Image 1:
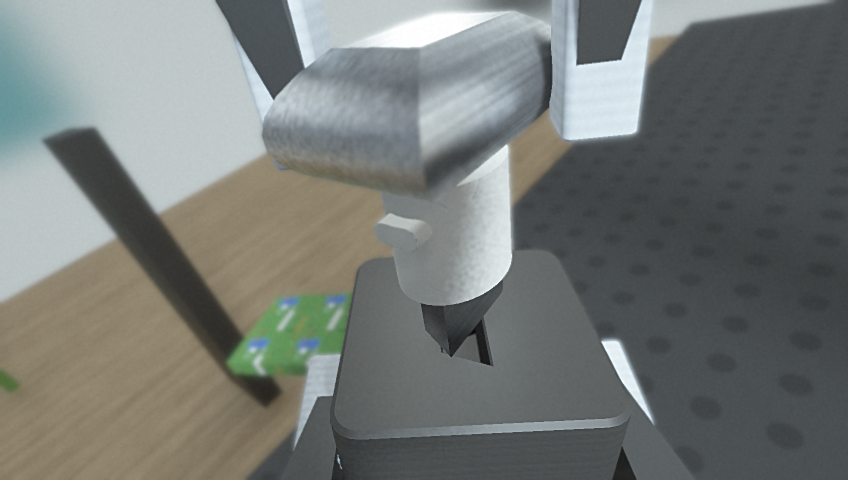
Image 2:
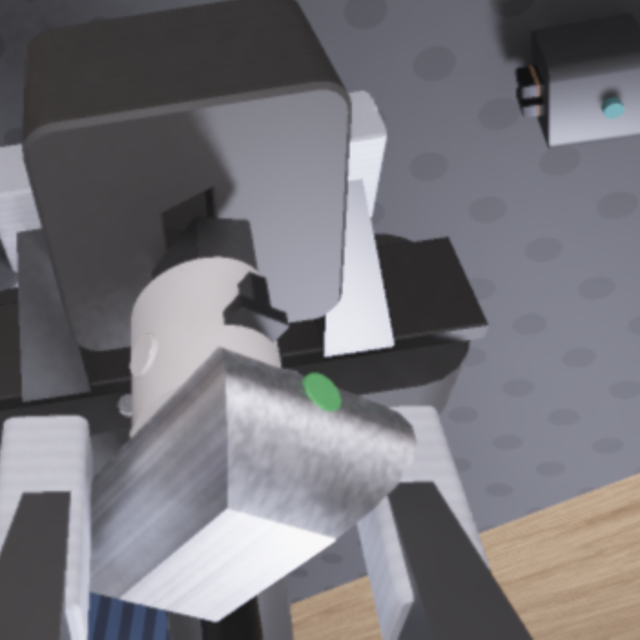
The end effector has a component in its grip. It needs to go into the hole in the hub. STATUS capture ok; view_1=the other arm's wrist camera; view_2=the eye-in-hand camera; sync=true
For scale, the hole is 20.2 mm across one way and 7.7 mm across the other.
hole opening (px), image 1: (461, 324)
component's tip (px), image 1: (461, 317)
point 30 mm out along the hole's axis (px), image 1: (461, 173)
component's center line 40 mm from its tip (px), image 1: (436, 97)
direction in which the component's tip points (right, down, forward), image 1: [0.13, 0.84, 0.53]
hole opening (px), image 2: (192, 243)
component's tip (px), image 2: (193, 251)
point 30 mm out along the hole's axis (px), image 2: (226, 403)
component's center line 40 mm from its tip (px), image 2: (214, 494)
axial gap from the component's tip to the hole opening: 1.7 mm
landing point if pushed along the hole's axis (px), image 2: (191, 243)
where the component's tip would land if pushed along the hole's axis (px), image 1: (461, 324)

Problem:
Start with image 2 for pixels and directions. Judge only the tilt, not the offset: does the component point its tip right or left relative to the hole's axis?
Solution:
right

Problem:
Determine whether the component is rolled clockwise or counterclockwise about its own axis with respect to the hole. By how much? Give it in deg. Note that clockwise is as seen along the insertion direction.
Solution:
clockwise, 36°

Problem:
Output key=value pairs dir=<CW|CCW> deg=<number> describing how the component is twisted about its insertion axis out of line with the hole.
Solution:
dir=CW deg=36
